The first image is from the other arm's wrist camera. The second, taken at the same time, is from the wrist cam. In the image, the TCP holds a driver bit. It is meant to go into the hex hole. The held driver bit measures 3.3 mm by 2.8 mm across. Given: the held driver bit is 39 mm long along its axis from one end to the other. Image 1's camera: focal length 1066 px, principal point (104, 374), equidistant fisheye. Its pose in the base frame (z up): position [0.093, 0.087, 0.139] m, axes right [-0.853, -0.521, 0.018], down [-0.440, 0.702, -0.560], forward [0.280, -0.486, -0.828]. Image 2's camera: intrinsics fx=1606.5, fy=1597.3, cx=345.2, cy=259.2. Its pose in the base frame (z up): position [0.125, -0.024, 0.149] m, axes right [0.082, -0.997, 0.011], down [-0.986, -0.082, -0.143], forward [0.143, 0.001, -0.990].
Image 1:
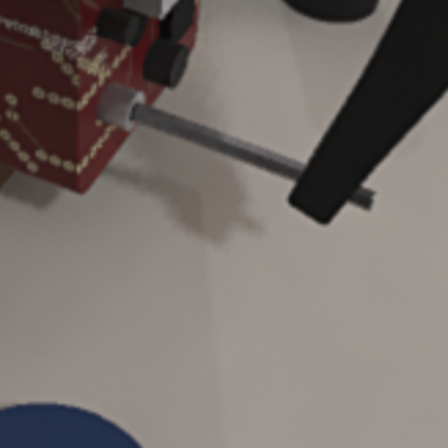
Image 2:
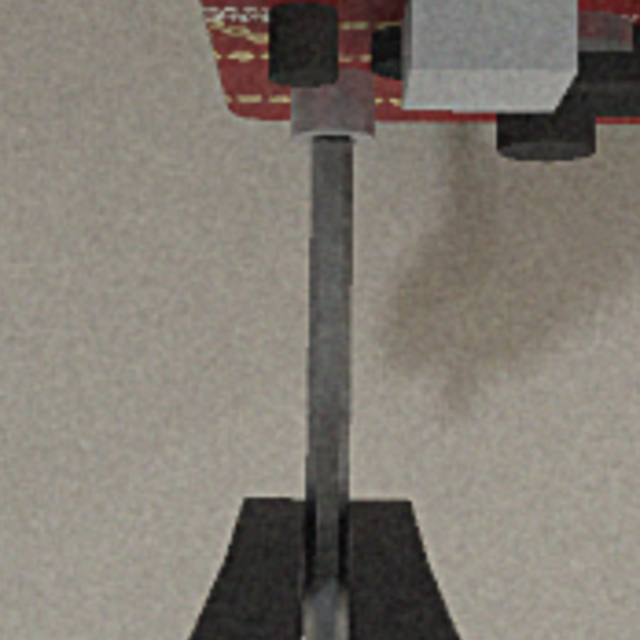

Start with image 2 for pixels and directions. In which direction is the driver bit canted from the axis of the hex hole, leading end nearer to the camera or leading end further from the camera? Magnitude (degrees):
0.2 degrees nearer
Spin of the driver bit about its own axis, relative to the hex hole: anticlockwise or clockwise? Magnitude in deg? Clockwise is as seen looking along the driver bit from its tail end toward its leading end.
Unclear from this view: probably between 27.0 degrees clockwise and 14.0 degrees anticlockwise. I'd look again from closer, or from another side.
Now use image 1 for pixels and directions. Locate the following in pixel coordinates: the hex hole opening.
(134, 111)
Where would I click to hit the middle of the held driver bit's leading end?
(135, 111)
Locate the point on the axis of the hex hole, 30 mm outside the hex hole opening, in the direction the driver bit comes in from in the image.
(316, 178)
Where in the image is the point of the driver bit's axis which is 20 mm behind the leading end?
(255, 156)
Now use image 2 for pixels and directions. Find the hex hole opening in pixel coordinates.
(332, 139)
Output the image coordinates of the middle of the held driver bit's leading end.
(332, 141)
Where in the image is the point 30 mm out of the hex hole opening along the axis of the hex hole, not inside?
(327, 532)
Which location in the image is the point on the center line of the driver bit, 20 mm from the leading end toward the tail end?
(328, 400)
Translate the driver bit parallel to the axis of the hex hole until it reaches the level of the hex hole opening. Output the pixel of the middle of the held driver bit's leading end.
(332, 139)
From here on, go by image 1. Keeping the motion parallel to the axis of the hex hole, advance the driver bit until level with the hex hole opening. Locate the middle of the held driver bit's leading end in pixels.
(134, 111)
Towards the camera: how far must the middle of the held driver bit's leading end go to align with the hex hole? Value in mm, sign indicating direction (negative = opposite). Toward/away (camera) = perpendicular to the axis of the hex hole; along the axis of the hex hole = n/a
0.0
